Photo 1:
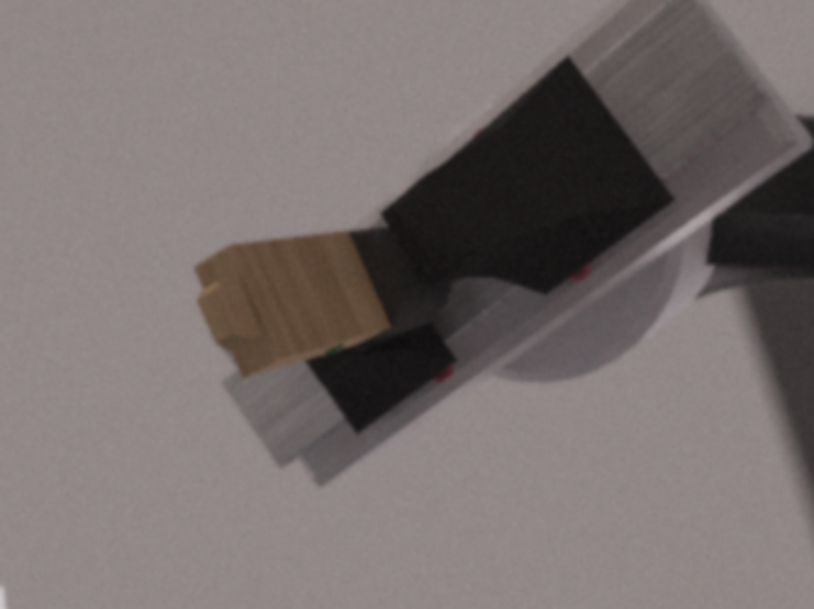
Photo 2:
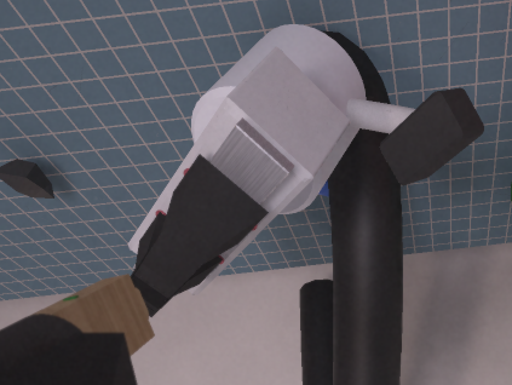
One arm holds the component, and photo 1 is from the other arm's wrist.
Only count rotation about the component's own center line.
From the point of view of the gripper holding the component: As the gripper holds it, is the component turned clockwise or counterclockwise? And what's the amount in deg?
11° counterclockwise
